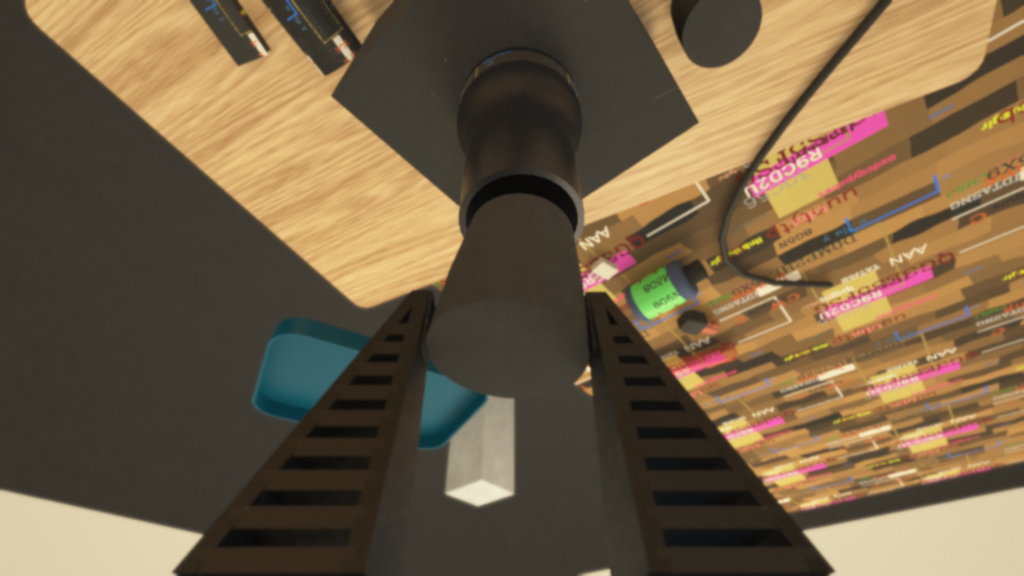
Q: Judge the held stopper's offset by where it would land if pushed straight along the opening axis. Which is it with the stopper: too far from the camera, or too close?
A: Too close to the camera, 5.3 mm.

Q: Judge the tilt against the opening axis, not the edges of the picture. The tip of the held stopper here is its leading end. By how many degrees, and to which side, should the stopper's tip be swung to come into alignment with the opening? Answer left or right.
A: 5 degrees, left

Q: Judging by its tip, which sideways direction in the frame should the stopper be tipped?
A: Left

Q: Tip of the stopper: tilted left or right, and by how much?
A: Right by 5°
